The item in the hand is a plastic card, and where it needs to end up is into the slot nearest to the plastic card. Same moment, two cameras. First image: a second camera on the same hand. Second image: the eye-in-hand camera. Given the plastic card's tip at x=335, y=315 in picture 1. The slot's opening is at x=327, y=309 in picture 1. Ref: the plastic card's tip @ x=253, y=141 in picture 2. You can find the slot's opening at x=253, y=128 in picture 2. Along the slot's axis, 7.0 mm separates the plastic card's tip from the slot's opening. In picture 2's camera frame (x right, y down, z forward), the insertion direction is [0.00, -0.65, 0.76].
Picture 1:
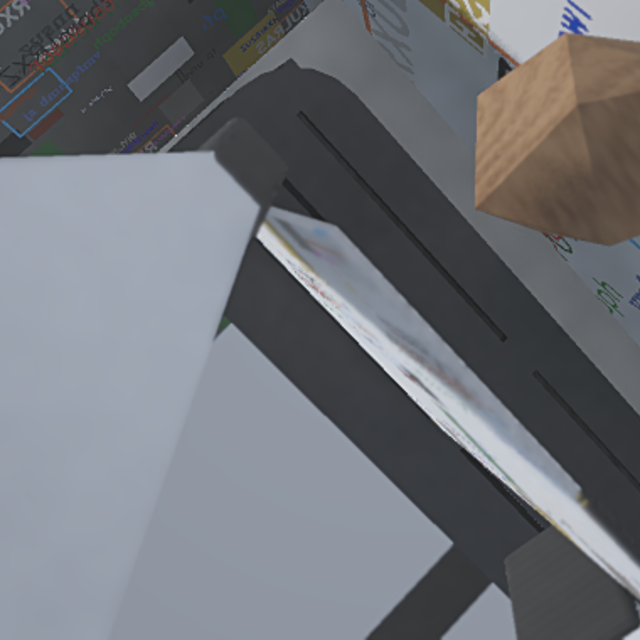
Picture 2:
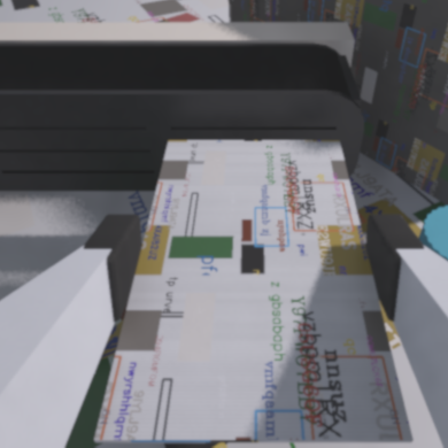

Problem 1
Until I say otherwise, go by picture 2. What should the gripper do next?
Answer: It's lined up and straight, so slide it straight in.
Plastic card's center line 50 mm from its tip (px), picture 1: x=430, y=386
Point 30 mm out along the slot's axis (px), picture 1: x=371, y=341
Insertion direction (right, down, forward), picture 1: [-0.28, -0.07, 0.96]
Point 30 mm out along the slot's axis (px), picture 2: x=253, y=190
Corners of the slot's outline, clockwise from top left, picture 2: x=174, y=126, x=333, y=126, x=332, y=129, x=174, y=129
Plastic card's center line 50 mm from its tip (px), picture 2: x=253, y=269
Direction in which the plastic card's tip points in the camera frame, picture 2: [0.00, -0.65, 0.76]
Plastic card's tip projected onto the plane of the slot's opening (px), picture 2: x=253, y=128
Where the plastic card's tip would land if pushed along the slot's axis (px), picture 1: x=327, y=308

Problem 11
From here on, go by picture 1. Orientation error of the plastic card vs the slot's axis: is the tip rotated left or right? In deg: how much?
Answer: 0°
